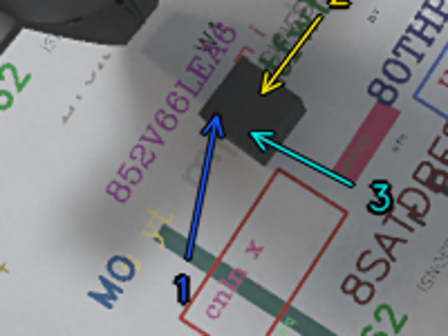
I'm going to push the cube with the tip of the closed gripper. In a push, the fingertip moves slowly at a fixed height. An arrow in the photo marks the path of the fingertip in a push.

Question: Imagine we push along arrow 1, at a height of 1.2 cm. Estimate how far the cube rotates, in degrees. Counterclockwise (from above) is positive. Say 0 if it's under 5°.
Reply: -21
